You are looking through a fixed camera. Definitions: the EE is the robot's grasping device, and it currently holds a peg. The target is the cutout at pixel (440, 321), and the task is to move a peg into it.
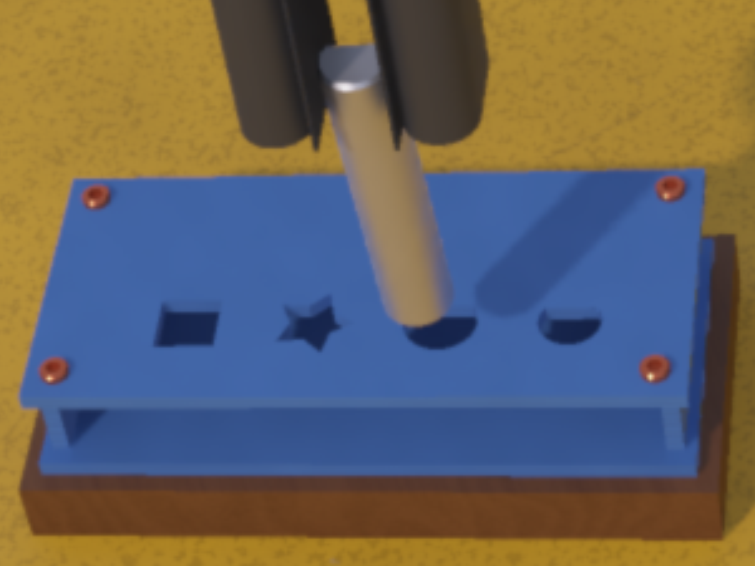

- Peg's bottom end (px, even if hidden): x=419, y=299
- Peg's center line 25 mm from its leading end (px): x=392, y=202
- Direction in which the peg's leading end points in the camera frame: [0.21, 0.66, 0.72]
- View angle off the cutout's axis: 44°
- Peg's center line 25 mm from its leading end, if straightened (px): x=398, y=192
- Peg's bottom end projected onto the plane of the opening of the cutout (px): x=433, y=370

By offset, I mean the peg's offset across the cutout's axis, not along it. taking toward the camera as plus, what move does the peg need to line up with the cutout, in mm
-10.8 mm

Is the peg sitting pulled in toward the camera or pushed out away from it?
Pulled in toward the camera, 10.8 mm.

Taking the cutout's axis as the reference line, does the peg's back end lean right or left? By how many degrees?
3° left

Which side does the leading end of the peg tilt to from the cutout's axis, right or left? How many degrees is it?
3° right

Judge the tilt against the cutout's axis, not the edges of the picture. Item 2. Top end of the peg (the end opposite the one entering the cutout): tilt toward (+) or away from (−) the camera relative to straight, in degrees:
4°

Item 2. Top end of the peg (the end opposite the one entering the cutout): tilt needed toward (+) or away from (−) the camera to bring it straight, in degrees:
-4°
